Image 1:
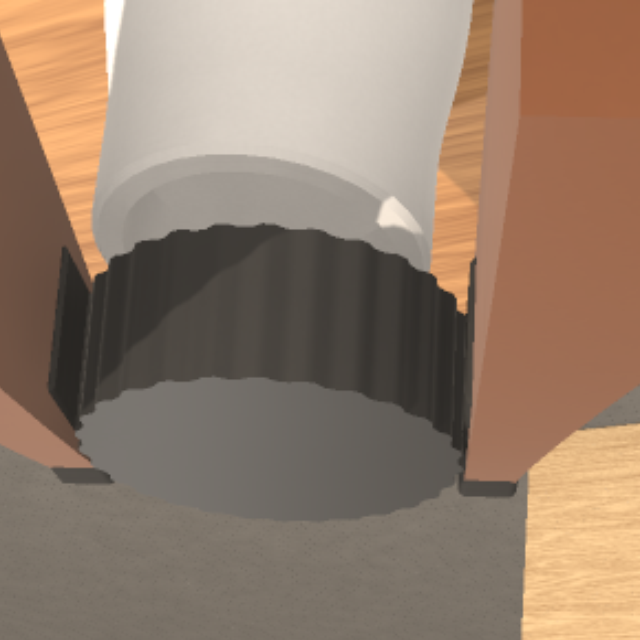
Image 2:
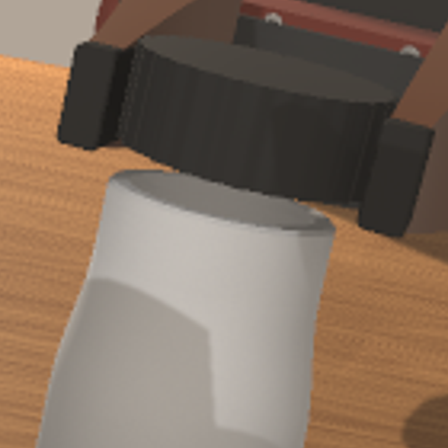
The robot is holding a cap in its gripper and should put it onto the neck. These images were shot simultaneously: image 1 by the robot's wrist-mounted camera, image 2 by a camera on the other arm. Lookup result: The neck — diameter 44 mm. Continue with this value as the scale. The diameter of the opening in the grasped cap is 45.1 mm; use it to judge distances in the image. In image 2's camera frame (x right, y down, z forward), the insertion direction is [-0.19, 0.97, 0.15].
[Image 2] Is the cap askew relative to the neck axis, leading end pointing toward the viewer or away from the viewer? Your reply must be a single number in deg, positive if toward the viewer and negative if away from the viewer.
-3
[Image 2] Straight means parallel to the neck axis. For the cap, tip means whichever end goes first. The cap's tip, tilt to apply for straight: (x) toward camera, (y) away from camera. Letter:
x
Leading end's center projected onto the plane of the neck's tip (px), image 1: (286, 270)
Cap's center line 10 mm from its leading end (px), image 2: (255, 110)
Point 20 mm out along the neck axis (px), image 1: (246, 399)
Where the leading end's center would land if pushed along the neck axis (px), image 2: (234, 203)
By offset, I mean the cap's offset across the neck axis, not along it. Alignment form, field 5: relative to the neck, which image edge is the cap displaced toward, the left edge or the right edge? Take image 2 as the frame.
Right edge
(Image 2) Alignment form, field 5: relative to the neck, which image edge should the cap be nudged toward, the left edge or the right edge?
Left edge
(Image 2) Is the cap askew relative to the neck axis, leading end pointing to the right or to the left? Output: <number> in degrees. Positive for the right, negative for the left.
-1
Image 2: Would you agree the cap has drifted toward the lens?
Yes
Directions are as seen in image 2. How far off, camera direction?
2.7 mm too close to the camera.
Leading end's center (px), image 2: (243, 161)
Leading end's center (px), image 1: (280, 327)
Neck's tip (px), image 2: (221, 198)
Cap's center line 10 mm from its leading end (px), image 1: (275, 398)
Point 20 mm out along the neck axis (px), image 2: (244, 96)
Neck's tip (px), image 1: (262, 260)
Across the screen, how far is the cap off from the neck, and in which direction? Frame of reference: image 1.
3.2 mm to the right
